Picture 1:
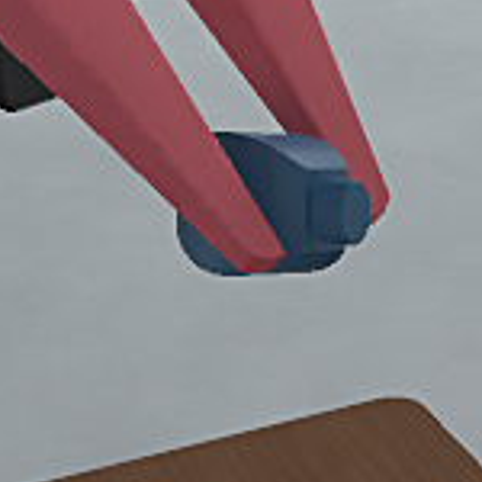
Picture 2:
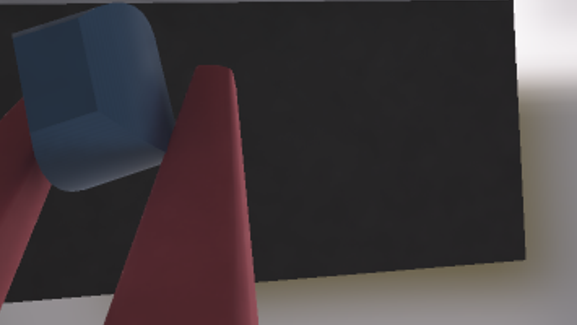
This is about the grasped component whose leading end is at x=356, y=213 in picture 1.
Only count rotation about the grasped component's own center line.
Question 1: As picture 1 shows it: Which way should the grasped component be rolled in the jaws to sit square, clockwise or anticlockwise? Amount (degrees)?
Anticlockwise, 17°
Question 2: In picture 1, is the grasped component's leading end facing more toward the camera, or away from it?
Toward
